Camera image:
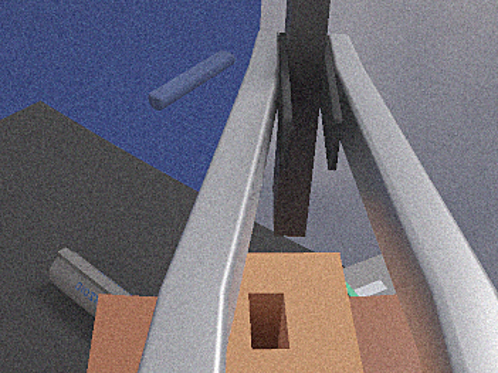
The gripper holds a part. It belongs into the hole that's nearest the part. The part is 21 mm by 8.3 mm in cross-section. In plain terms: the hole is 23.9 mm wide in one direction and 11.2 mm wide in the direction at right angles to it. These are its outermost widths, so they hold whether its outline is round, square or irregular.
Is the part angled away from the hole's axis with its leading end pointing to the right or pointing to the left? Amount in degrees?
0.0 deg
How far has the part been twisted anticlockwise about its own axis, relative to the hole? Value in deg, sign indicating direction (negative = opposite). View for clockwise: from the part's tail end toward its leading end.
-3.0
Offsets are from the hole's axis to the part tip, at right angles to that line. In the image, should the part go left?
Yes
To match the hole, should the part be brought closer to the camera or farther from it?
Closer
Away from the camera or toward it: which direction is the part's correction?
Toward the camera.
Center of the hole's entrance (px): (268, 320)
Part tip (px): (288, 214)
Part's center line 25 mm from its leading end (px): (295, 141)
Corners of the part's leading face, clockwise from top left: (276, 192), (297, 193), (300, 236), (277, 236)
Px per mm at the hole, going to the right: 3.3
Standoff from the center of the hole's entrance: 44 mm
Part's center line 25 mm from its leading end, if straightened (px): (295, 141)
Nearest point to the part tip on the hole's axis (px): (277, 215)
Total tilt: 0.0 deg
